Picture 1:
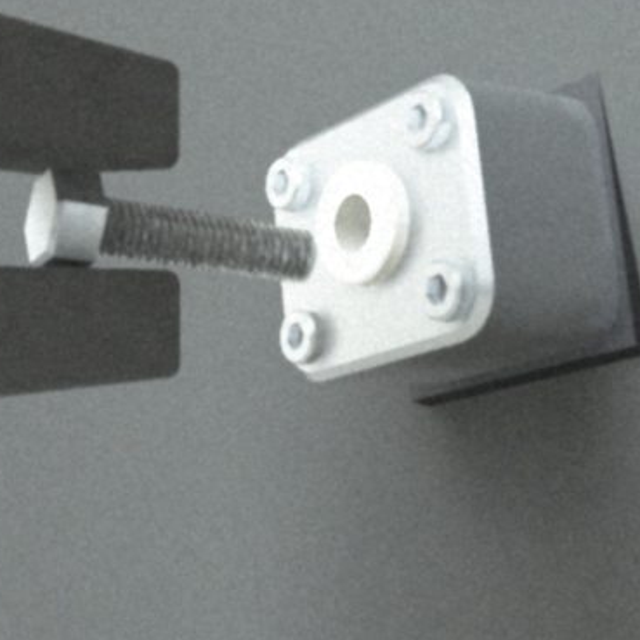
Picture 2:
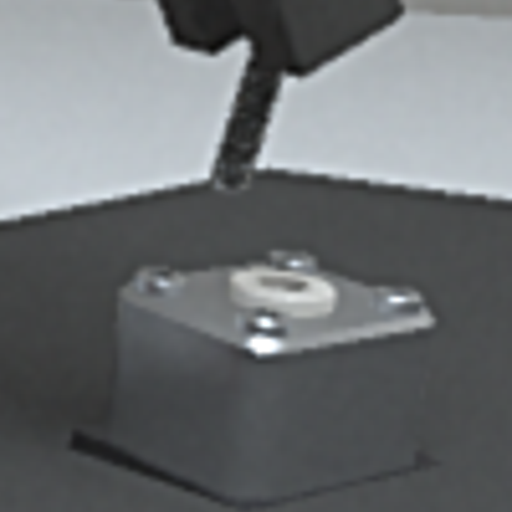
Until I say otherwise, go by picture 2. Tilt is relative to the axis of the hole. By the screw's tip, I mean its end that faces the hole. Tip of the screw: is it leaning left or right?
Left.

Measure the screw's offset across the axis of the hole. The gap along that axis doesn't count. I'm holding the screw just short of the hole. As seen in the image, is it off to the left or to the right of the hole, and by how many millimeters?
To the left, 8.8 mm
